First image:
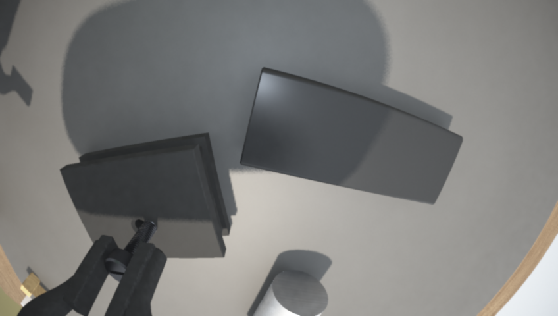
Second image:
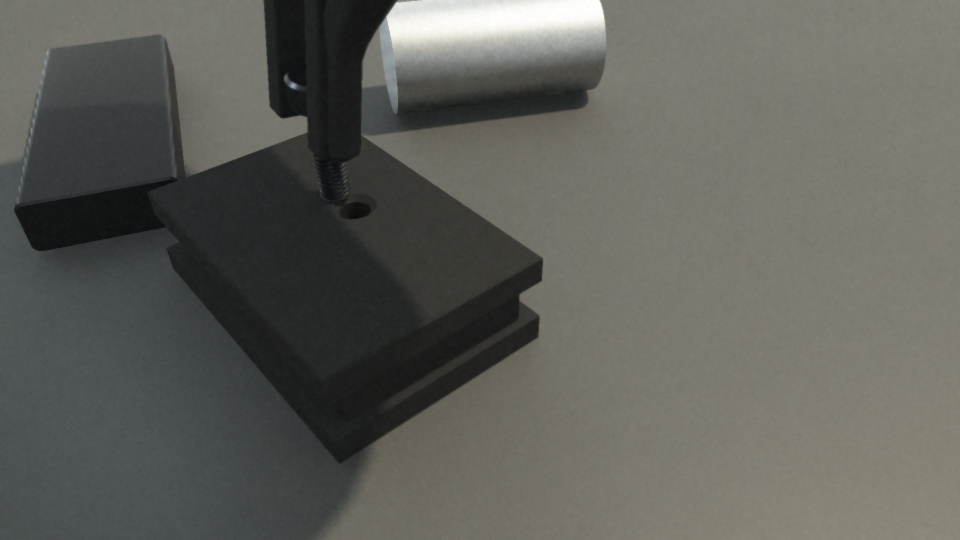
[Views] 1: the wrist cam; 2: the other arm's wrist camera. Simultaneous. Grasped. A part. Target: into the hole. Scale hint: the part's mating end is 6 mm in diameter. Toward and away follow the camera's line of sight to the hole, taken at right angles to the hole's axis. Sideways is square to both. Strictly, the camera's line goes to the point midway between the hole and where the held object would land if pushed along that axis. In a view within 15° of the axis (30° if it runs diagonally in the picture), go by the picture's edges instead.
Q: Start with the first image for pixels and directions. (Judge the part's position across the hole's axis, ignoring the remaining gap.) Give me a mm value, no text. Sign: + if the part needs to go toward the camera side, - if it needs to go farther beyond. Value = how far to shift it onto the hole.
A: -4.6
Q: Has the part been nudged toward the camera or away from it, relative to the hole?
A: Toward it
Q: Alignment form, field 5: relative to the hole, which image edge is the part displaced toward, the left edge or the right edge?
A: Right edge
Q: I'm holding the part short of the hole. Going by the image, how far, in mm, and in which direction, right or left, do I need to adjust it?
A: 3.1 mm, left
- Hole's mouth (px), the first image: (140, 227)
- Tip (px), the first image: (150, 226)
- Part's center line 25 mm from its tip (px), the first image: (119, 271)
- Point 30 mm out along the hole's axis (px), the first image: (104, 282)
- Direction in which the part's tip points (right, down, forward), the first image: [0.00, -0.35, 0.94]
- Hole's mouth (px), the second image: (354, 206)
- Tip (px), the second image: (335, 194)
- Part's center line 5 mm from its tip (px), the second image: (332, 173)
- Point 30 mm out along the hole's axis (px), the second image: (334, 58)
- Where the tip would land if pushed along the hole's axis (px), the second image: (335, 195)
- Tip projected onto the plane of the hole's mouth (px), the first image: (150, 225)
